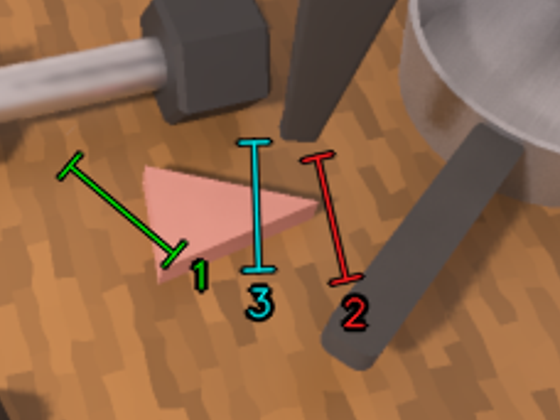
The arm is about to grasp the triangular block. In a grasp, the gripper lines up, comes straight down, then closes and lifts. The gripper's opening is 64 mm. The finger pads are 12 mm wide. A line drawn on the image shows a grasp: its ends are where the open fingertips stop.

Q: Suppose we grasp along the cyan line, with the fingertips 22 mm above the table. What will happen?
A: A finger catches its edge, and pushes it aside.
